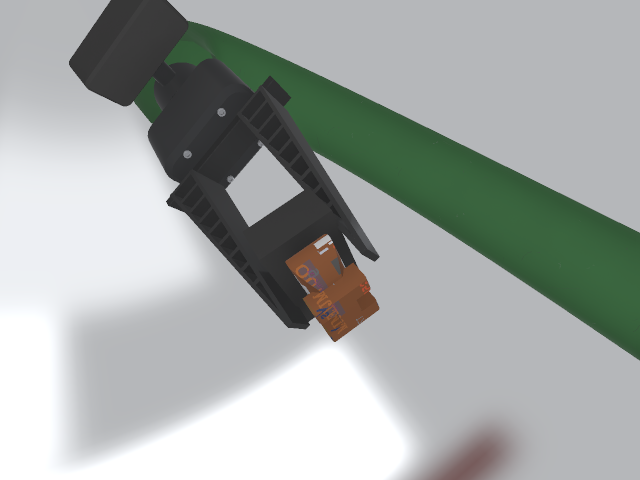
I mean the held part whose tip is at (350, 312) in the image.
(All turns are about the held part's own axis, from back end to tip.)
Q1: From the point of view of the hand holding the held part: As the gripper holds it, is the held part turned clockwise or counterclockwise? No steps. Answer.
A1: counterclockwise

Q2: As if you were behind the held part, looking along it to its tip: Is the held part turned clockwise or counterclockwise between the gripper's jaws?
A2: counterclockwise
